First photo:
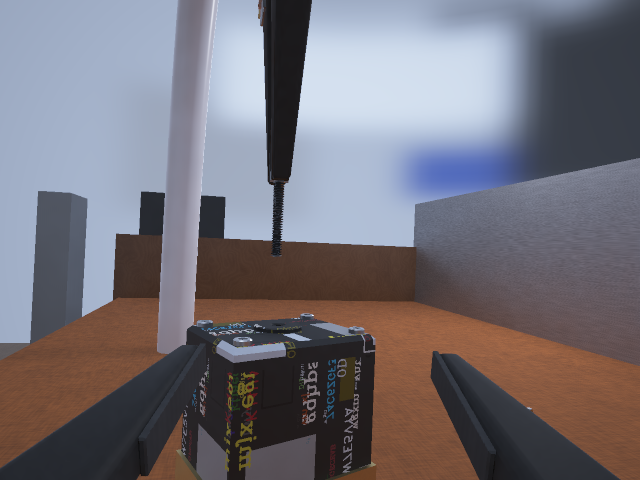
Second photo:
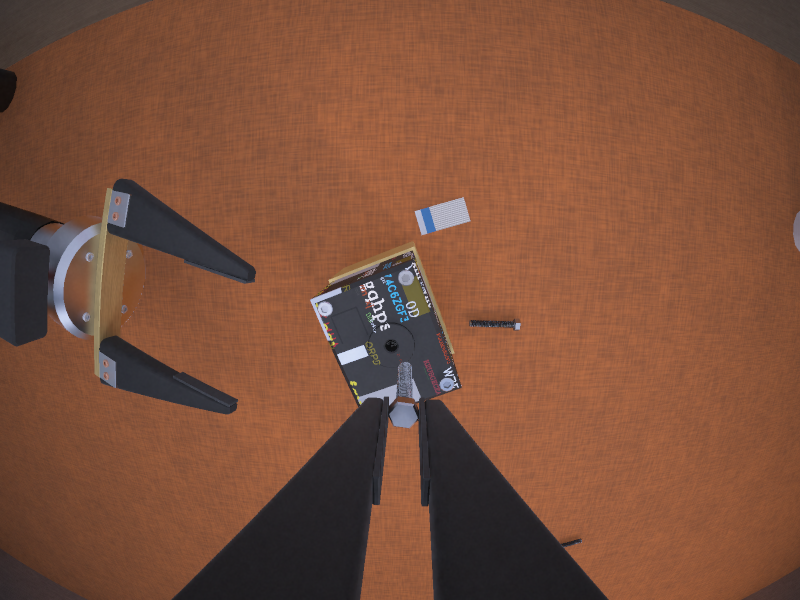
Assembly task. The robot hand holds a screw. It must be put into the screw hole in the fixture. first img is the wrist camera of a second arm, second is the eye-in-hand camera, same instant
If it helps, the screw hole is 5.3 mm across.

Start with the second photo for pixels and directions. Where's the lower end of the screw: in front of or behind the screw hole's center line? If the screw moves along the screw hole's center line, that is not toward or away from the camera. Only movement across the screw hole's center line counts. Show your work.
The second photo: tip at (405, 368), screw hole at (391, 346)
The first photo: tip at (276, 256), screw hole at (277, 324)
Let g be the gap along the axis, d the offset away from the second photo's camera, and s the offset to the right in the second photo
s ≈ 6.0 mm
In the second photo it looks 7.0 mm out along the axis: 0.32 g + 0.95 d - 0.05 s = 7.0
In the first photo it looks 28.0 mm out along the axis: 0.98 g + 0.01 d + 0.18 s = 28.0
Solving: g = 27.5 mm, d = -1.6 mm
Final answer: In front
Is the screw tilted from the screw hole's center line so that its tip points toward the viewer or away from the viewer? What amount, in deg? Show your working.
Tip at (405, 368)
30 mm back along its center line: (403, 406)
If it were straight, that would be at (403, 406)
The difference has a component of 0.0 px away from the viewer
At about 3.13 px/mm, that's 0.0 / 3.13 = 0.0 mm
Its back end leans asin(0.0 / 30) = 0° that way
Final answer: 0°
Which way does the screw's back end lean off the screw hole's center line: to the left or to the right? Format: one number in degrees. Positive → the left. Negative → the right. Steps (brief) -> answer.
Tip at (405, 368)
30 mm back along its center line: (403, 406)
If it were straight, that would be at (403, 406)
The difference has a component of 0.0 px to the right
At about 3.56 px/mm, that's 0.0 / 3.56 = 0.0 mm
Its back end leans asin(0.0 / 30) = 0° that way
Final answer: 0
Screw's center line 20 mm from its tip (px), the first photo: (278, 209)
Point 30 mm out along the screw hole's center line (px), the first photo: (280, 250)
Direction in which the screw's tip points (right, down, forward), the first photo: [-0.04, 1.00, -0.02]
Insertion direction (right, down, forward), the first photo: [-0.04, 1.00, -0.02]
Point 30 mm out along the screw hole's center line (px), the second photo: (387, 373)
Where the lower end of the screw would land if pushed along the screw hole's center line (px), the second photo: (405, 344)
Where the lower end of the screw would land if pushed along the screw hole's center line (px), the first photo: (273, 321)
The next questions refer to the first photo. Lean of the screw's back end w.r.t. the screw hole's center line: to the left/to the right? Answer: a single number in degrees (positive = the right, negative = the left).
0
